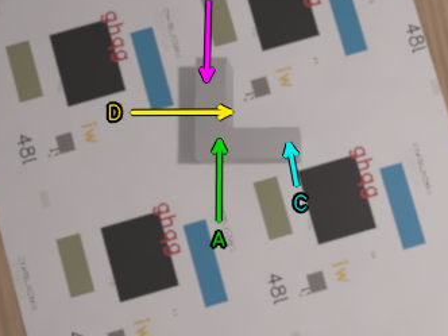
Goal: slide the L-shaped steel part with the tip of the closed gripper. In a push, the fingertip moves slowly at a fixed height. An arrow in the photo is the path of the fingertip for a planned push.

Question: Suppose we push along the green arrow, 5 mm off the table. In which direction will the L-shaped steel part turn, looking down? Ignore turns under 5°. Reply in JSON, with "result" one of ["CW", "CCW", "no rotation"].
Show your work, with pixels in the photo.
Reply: The push goes from (219, 220) to (219, 141).
In the photo, it goes mostly up.
The center of mass is at (235, 126).
The push's line passes left of the center of mass.
Pushing up, left of the center of mass, turns it clockwise.
Answer: {"result": "CW"}
